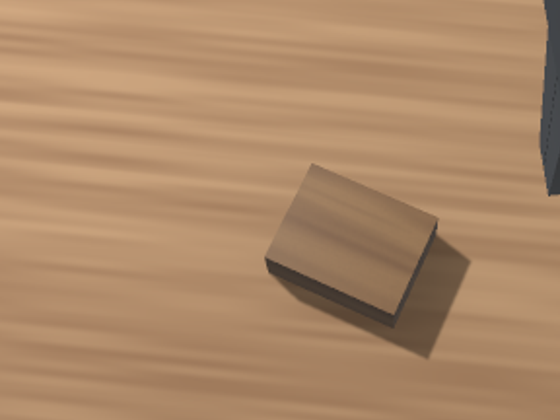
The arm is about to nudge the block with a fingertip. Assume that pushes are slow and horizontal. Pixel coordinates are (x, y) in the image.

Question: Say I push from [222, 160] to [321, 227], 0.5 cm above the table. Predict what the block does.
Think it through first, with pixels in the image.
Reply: In the image, it goes mostly right.
The center of mass is at [352, 245].
The push's line passes through the center of mass.
Pushing right, through the center of mass, slides it with almost no turn.
Answer: It slides along with almost no turn.
